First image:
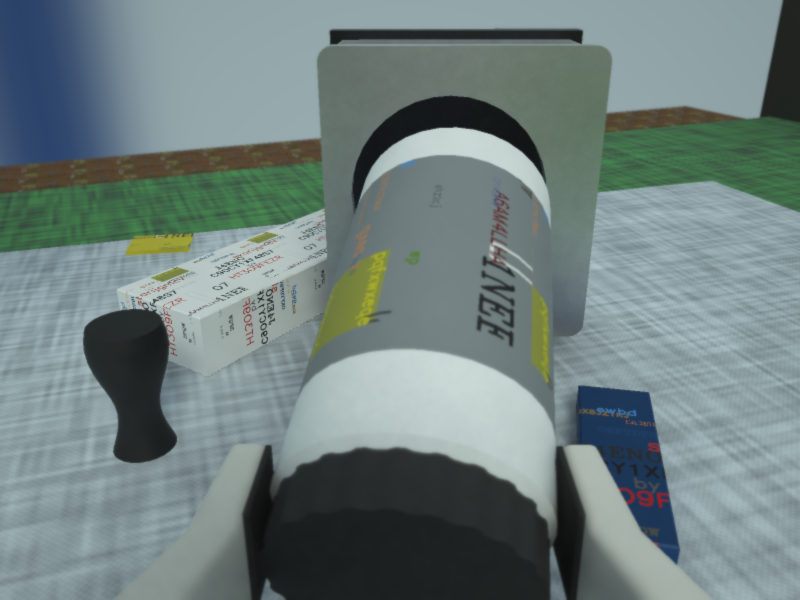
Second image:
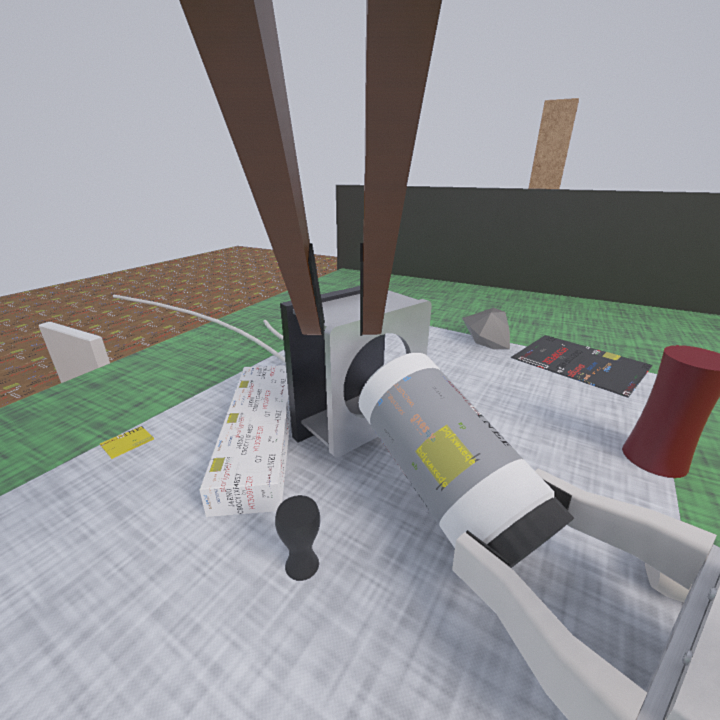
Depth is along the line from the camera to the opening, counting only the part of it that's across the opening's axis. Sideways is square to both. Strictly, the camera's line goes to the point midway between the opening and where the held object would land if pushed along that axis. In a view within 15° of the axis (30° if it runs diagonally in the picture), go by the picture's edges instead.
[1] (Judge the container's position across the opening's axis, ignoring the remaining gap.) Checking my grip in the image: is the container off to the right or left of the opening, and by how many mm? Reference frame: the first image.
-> Right, 1.4 mm
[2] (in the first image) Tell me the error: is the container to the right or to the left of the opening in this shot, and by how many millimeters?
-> To the right, 1.4 millimeters
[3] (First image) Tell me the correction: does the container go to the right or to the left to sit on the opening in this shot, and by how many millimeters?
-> To the left, 1.4 millimeters
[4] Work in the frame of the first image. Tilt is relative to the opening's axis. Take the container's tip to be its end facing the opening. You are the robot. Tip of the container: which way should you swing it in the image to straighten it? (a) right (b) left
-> b
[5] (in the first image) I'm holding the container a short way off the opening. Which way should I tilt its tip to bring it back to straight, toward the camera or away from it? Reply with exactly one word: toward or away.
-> away
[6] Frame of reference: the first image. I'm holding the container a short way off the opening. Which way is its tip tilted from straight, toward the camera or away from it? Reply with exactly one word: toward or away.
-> toward
